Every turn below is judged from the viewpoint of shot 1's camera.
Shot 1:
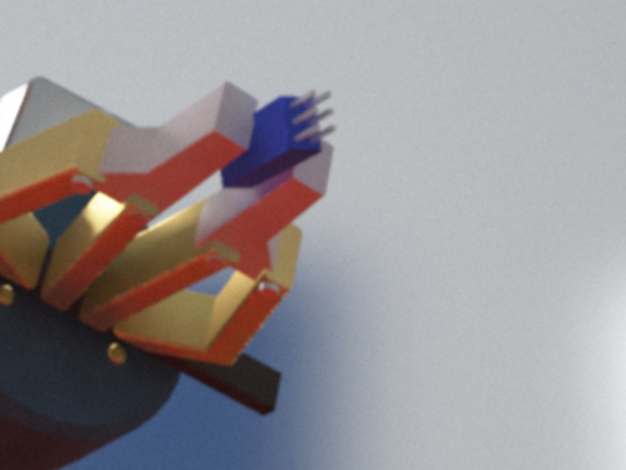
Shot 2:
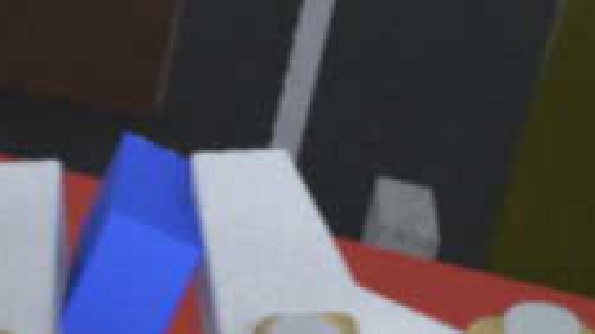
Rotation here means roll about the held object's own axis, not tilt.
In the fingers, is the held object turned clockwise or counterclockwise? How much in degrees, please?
counterclockwise, 27°
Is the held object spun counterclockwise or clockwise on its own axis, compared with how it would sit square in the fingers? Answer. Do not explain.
counterclockwise
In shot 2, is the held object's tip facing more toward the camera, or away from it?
away
